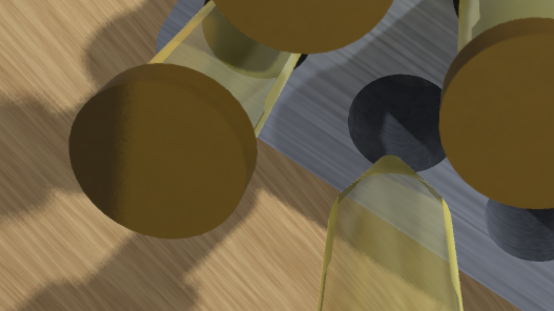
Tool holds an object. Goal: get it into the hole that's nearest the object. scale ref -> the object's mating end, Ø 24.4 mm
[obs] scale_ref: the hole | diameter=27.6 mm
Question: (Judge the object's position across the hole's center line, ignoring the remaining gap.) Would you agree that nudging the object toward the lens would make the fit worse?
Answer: No
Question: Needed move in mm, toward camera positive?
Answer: 1 mm
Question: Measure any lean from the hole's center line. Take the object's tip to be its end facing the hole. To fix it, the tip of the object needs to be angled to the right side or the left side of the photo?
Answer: It needs to be angled to the right side.
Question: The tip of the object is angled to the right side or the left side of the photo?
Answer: It is angled to the left side.
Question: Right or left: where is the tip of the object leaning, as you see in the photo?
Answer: left
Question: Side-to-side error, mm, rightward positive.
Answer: -1 mm
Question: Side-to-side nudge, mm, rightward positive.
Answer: 1 mm
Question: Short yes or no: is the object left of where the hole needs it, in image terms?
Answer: Yes
